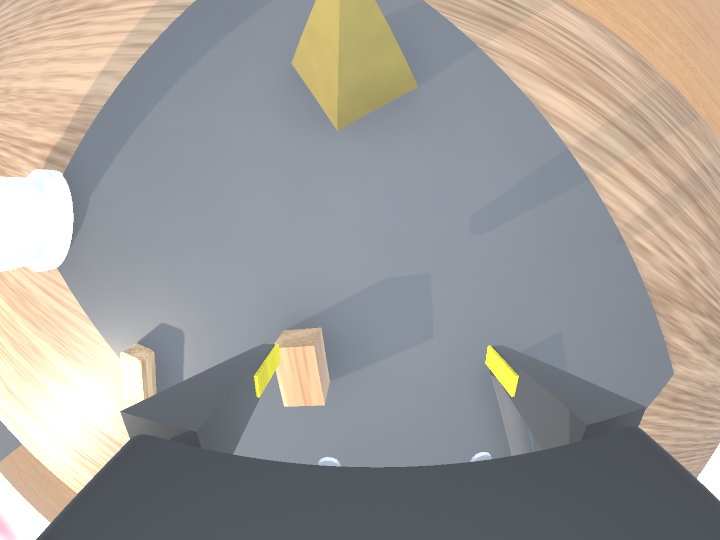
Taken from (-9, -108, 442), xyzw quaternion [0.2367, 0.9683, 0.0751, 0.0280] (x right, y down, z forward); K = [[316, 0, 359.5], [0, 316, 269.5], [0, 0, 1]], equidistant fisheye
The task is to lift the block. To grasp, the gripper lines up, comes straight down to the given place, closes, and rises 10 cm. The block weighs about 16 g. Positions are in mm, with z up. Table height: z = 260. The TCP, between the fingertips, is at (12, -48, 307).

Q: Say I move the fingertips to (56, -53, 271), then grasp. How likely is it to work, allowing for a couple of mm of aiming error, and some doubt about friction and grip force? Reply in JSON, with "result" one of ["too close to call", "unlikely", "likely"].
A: {"result": "likely"}

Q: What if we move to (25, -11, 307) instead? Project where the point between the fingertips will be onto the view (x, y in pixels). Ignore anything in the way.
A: (393, 423)

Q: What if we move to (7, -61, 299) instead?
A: (380, 323)

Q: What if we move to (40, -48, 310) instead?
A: (332, 383)

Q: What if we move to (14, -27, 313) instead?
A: (402, 398)
